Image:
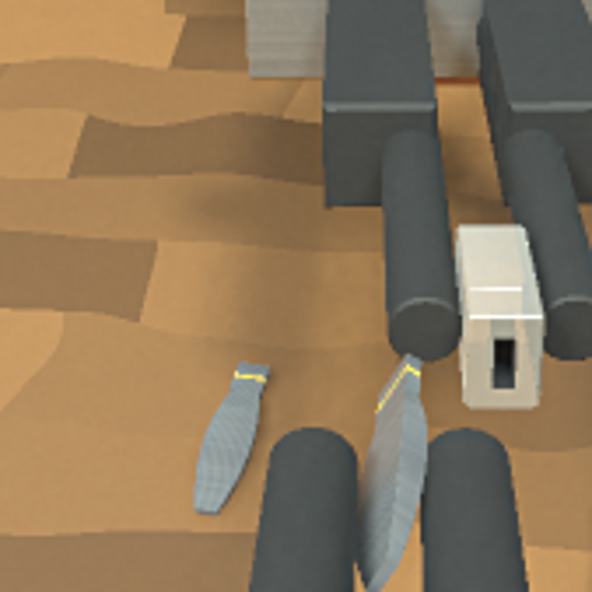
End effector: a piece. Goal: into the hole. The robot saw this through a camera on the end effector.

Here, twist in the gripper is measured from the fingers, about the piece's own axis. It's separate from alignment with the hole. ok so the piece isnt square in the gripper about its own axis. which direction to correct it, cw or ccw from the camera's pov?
ccw
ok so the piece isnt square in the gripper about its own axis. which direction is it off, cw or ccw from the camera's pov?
cw
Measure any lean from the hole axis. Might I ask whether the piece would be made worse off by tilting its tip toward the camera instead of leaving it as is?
No
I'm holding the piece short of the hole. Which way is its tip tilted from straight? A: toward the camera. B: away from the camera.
B
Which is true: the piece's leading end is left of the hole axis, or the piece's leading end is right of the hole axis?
Left
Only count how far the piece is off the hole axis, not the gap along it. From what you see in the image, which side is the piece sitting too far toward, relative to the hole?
The left
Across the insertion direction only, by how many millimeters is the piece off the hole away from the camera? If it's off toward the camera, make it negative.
-3.1 mm
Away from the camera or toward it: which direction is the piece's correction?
Away from the camera.
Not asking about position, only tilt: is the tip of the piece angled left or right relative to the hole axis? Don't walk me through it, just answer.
Right
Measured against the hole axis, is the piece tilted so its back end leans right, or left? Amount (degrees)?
4° left
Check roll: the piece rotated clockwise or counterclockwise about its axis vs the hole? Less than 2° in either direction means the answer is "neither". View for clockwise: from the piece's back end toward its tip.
Clockwise
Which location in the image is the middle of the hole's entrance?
(504, 363)
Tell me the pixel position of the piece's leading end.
(400, 377)
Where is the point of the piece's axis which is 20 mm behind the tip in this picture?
(393, 457)
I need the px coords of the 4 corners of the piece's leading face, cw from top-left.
(408, 351), (421, 359), (392, 401), (379, 394)
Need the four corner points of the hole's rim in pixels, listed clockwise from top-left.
(494, 338), (517, 338), (514, 388), (492, 388)
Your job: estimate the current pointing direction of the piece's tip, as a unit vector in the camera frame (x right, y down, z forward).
[0.07, -0.24, 0.97]
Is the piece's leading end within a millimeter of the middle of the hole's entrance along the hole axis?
No
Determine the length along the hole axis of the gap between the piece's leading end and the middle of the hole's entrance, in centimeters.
0.45
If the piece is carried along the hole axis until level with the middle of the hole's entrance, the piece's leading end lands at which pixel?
(399, 356)
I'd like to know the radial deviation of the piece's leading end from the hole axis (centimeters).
1.56
